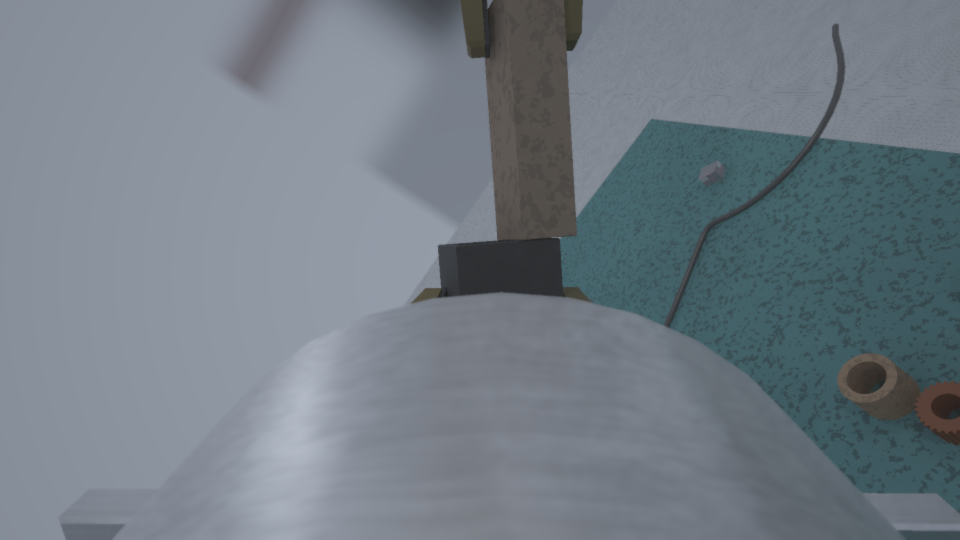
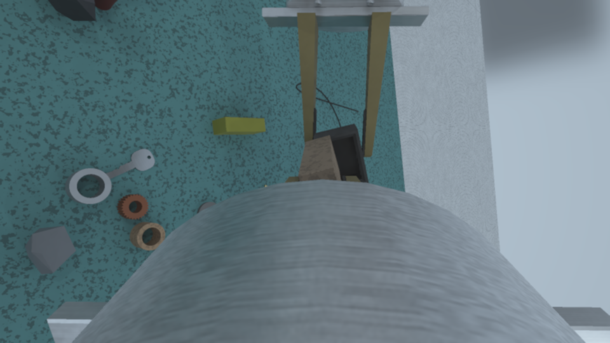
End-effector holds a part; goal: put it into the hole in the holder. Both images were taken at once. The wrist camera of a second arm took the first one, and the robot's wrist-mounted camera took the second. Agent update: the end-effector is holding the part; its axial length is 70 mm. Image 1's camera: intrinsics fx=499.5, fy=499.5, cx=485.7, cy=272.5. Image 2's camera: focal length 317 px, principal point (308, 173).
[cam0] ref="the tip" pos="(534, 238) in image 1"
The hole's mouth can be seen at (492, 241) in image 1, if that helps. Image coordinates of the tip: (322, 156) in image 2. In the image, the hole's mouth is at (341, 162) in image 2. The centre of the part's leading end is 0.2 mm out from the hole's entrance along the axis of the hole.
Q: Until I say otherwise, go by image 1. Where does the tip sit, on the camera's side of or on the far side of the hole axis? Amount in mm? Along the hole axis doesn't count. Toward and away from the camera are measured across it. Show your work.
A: Image 1: tip at (534, 238), hole at (492, 241)
Image 2: tip at (322, 156), hole at (341, 162)
Let g be the gap along the axis, d the offset away from image 1's camera, and s the offset to the right in image 1
s ≈ 13.0 mm
In image 1 it looks 0.1 mm out along the axis: 1.0 g + 0.02 d = 0.1
In image 2 it looks -6.6 mm out along the axis: 0.29 g + 0.93 d - 0.24 s = -6.6
Solving: g = 0.2 mm, d = -3.8 mm
=> 3.8 mm to the camera's side
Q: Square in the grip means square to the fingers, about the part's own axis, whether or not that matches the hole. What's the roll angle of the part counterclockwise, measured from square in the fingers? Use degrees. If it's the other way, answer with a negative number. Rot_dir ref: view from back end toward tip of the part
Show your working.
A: Across its tip, its midline runs from (508, 240) to (559, 236)
Square in the fingers, that would run from (507, 240) to (561, 236)
So it's rolled about 15° counterclockwise
=> 15
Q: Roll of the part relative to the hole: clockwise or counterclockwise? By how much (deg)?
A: 2° counterclockwise
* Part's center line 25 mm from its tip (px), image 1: (529, 155)
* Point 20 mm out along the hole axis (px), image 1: (488, 177)
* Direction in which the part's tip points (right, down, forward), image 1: [0.07, 0.99, 0.08]
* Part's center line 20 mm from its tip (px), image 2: (322, 165)
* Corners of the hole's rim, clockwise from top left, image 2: (320, 144), (353, 136), (362, 179), (330, 186)
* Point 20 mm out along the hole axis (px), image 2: (343, 171)
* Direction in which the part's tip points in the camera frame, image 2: [0.04, -0.32, 0.95]
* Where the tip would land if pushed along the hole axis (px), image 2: (322, 156)
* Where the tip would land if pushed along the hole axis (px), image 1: (534, 238)
